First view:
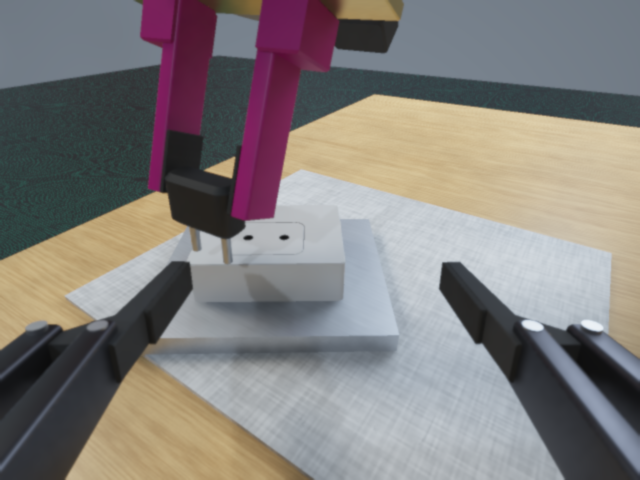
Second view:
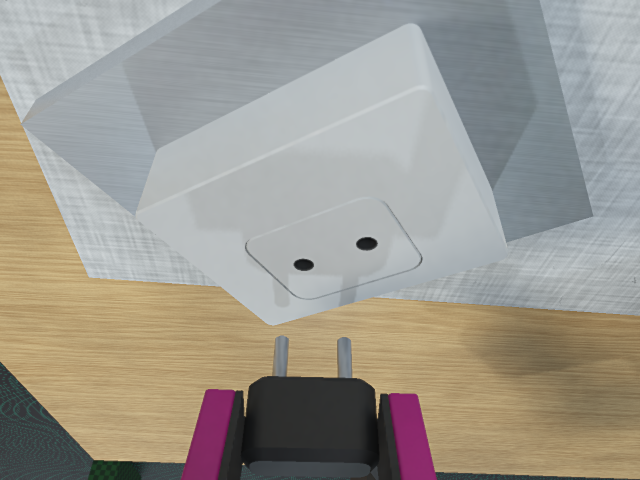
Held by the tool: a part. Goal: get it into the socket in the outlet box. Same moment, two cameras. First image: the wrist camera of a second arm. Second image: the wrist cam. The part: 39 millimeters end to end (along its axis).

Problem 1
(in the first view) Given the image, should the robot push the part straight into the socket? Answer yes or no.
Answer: No. Tilt the part's tail end 3° to the left and 2° toward the viewer, pivoting on its tip. Roll it 31° anticlockwise, as seen from its tail end. Move the part 27.0 mm to the right and 20.7 mm away from the viewer. Then push it straight in.
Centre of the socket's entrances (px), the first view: x=266, y=237
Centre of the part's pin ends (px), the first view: x=212, y=256
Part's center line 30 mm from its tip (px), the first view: x=205, y=195
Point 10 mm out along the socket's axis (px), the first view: x=264, y=221
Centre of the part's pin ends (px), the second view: x=313, y=339
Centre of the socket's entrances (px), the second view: x=334, y=254
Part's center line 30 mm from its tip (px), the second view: x=310, y=435
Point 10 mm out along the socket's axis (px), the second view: x=334, y=285
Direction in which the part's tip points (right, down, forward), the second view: [0.01, -0.73, 0.68]
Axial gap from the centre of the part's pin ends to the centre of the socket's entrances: 6.8 mm
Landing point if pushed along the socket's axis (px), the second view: x=313, y=319
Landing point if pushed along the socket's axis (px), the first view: x=214, y=267
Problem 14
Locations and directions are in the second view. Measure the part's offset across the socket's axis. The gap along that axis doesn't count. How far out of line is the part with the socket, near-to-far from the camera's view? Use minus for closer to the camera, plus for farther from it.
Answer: +33.6 mm
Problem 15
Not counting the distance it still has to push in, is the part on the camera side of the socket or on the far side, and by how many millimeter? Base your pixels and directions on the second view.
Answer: On the far side, 33.6 mm.
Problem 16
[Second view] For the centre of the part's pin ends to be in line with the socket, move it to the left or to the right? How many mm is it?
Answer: Right, 5.6 mm
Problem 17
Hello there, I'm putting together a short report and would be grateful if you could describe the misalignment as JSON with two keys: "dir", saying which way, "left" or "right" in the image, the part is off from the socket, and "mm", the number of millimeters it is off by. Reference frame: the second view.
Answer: {"dir": "left", "mm": 5.6}
